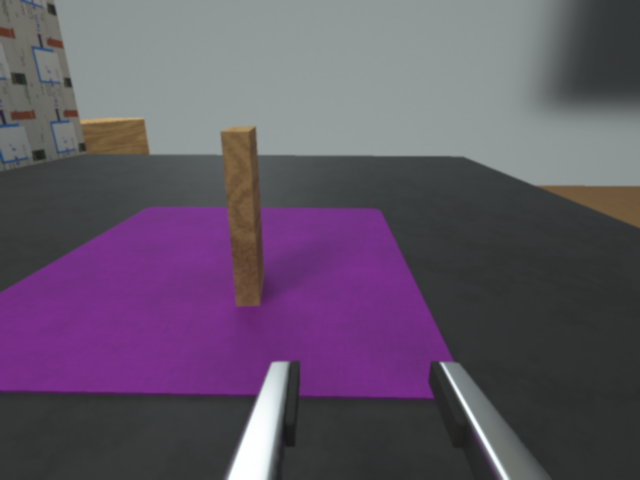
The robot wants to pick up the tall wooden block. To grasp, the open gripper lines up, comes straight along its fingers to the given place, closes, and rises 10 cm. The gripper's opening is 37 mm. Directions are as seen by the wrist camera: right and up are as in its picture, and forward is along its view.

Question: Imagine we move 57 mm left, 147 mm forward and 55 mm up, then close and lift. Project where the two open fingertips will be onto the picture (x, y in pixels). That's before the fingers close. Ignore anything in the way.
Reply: (229, 215) and (282, 215)

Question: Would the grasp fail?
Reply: No

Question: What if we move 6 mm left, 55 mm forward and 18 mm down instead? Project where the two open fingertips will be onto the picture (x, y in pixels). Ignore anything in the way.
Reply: (294, 367) and (378, 367)

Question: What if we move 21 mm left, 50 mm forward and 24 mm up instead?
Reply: (256, 271) and (343, 271)
